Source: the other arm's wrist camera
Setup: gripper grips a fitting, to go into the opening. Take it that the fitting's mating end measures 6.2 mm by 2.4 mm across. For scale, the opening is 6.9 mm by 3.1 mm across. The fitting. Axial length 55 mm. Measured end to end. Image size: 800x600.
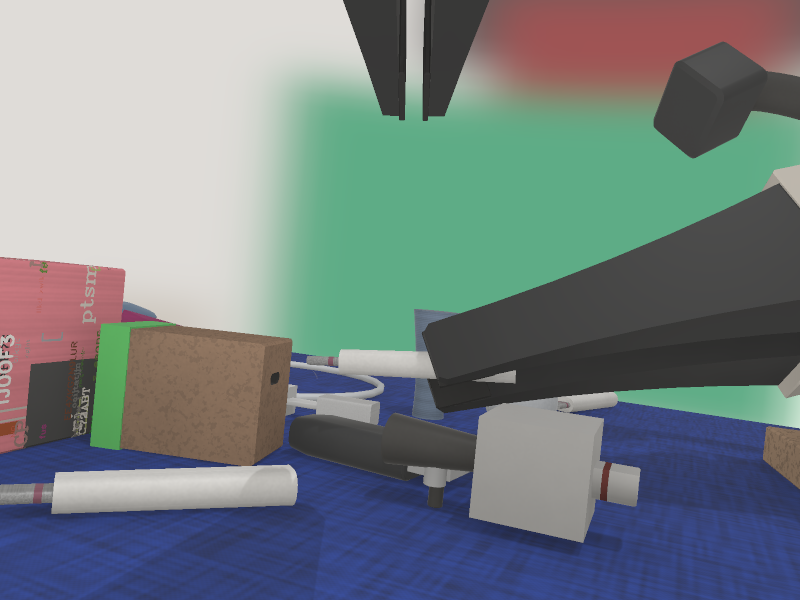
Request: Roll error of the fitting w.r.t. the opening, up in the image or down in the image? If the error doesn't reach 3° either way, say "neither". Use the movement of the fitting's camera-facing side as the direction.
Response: Up
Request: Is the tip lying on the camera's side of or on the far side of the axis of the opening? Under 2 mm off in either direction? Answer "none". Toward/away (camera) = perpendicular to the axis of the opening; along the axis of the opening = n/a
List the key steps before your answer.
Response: Tip at (309, 360), opening at (274, 378)
Gap along the axis ≈ 7.1 mm
Pushed straight in, it lands at (284, 357)
Its miss has a component of 6.5 px away from the camera
Scale that way ≈ 1.19 px/mm
Offset = 6.5 / 1.19 = 5.5 mm
Answer: Far side
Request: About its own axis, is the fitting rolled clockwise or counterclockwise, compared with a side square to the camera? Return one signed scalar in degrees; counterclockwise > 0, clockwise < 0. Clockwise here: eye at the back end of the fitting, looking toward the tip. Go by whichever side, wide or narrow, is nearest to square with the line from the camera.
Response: -1
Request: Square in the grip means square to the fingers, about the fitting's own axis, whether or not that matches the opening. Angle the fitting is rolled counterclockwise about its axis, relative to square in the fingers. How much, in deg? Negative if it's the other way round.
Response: 29
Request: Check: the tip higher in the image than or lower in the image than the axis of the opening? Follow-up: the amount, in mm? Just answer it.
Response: Higher, 5.9 mm
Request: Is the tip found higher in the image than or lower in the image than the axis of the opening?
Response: Higher
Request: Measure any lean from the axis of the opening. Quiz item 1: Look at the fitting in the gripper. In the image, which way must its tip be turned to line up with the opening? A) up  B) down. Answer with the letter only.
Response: A
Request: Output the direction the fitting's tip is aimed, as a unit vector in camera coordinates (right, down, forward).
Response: [-0.99, -0.03, 0.15]
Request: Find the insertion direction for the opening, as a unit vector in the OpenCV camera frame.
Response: [-0.98, -0.10, 0.16]
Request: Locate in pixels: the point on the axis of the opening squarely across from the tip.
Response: (300, 381)
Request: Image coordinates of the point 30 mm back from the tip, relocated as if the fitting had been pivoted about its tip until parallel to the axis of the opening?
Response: (418, 373)
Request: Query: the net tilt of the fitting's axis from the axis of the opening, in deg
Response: 4°
